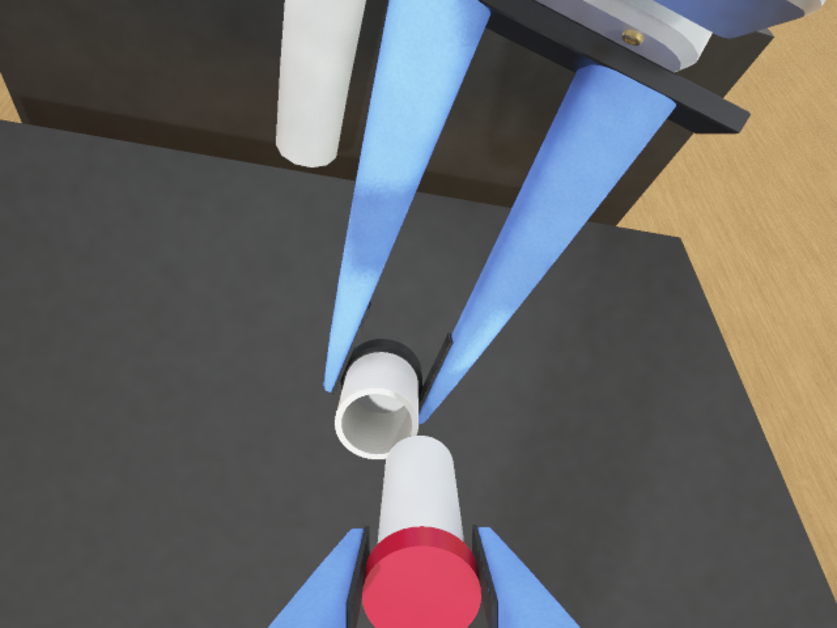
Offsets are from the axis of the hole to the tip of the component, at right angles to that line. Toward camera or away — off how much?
12.5 mm away from the camera.
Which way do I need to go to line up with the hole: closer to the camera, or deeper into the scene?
Closer to the camera.
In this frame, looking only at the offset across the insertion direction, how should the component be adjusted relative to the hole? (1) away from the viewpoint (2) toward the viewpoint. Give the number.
2
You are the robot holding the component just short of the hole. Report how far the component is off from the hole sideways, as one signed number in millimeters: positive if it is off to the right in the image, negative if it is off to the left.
+13.1 mm
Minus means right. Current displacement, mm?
-13.1 mm
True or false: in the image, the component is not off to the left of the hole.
True
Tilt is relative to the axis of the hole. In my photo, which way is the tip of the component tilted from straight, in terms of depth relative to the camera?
Away from the camera
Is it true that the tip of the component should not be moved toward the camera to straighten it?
No
